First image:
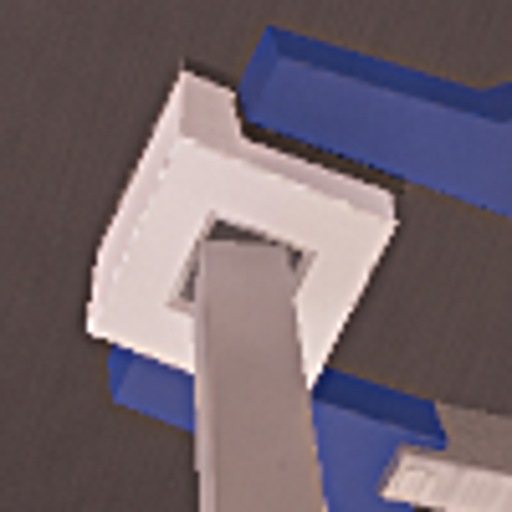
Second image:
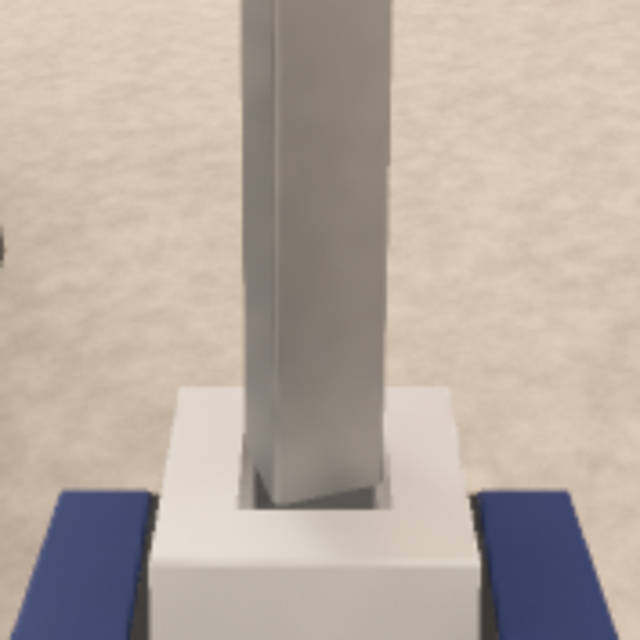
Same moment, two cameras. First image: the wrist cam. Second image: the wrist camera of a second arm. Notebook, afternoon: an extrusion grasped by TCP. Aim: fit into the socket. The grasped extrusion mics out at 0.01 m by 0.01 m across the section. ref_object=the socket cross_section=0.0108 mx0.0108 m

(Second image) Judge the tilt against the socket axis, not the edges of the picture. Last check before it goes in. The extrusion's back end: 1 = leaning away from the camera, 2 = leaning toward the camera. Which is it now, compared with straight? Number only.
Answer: 2
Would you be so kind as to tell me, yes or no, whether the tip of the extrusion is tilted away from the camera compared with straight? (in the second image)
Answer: Yes
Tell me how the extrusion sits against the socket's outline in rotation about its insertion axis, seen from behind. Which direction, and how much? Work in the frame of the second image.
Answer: Counterclockwise, 18 degrees
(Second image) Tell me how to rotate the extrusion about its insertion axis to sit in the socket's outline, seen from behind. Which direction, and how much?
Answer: Clockwise, 18 degrees
